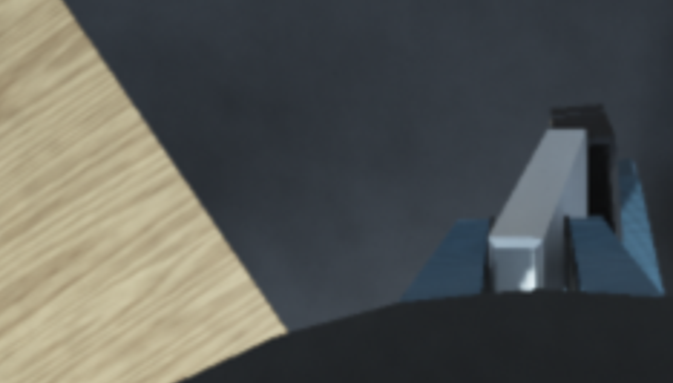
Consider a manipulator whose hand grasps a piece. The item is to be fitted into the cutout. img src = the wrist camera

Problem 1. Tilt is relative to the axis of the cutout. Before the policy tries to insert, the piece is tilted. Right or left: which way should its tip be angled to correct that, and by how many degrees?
Left, 8 degrees

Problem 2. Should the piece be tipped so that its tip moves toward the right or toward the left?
Its tip should move toward the left.

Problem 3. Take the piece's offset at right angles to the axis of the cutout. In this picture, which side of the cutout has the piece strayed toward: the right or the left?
It has strayed toward the left.

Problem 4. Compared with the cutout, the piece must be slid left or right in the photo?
Right

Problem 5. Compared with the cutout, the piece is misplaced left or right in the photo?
Left

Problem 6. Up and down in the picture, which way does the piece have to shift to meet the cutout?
Down

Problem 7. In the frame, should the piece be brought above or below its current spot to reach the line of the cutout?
Below

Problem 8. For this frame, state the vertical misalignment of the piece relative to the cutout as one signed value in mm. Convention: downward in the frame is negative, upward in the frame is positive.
+4.0 mm

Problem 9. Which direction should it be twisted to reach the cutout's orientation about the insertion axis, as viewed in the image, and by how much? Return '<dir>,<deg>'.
counterclockwise,4

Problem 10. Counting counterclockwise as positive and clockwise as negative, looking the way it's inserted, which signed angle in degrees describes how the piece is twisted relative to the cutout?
-4°

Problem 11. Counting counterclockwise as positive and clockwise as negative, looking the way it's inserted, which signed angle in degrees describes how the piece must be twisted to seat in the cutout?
4°
